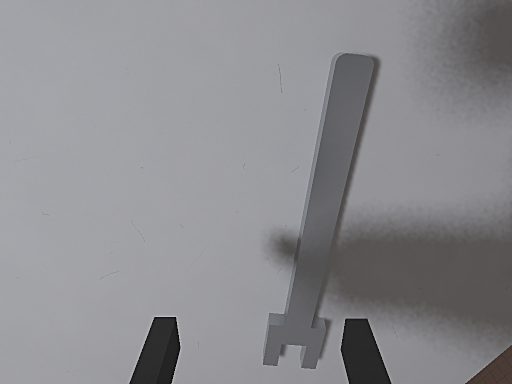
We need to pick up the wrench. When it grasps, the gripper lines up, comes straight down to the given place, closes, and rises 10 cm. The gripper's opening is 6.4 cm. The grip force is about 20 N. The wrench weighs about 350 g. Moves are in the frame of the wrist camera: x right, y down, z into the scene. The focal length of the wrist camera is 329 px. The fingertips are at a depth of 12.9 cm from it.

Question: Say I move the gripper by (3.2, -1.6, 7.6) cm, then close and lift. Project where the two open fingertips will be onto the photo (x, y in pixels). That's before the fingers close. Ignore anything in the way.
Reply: (258, 255) and (361, 255)

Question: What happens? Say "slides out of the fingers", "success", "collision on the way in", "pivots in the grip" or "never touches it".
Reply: success

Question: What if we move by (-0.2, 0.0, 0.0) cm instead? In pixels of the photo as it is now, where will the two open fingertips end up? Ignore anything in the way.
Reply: (173, 332) and (336, 333)

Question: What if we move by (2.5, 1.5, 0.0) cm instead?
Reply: (241, 369) and (405, 371)
